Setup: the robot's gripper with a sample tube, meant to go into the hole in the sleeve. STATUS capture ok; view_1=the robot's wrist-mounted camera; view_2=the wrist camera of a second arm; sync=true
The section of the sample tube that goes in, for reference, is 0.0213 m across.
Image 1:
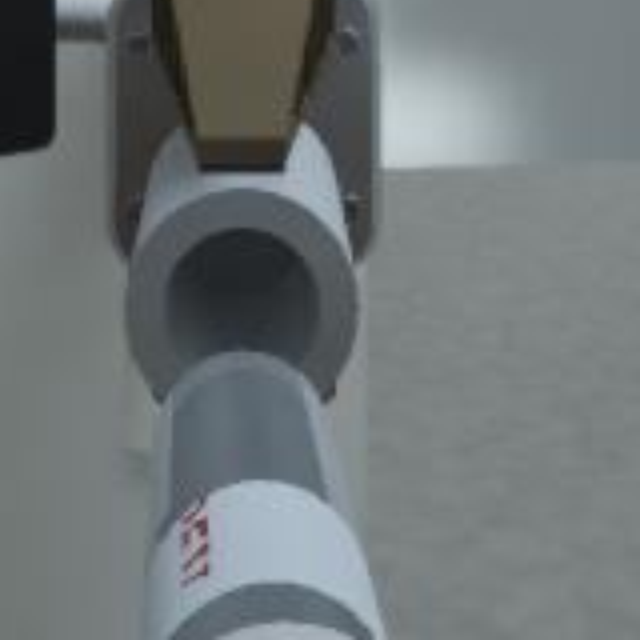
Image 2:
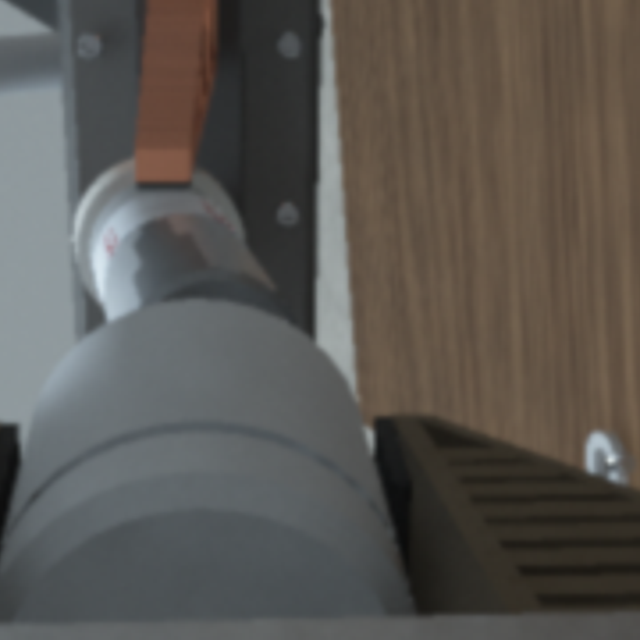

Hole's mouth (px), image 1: [241, 308]
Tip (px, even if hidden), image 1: [241, 446]
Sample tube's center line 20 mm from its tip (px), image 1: [251, 548]
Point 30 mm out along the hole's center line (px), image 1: [240, 448]
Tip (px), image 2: [213, 358]
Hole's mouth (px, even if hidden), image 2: [197, 458]
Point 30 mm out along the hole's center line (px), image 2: [195, 346]
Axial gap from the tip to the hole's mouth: 26 mm
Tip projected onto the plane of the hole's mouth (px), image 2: [218, 458]
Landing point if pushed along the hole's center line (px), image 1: [242, 324]

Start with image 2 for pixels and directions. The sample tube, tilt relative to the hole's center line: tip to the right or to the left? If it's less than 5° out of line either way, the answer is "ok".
Right

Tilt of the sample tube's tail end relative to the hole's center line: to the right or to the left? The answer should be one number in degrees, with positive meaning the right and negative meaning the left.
-8

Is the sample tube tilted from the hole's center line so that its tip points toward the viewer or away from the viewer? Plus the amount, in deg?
3° toward
